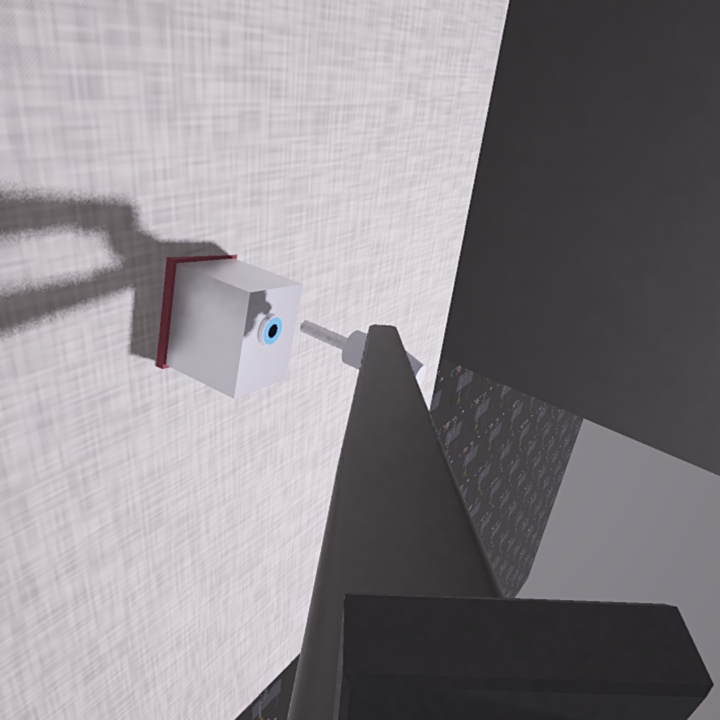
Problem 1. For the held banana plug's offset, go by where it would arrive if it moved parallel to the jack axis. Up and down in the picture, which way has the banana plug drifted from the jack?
Up
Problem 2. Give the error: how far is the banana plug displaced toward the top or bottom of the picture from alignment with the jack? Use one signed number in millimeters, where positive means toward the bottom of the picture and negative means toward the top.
-5.1 mm
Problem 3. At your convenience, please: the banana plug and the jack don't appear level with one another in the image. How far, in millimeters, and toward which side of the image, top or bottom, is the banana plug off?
Toward the top, 5.1 mm
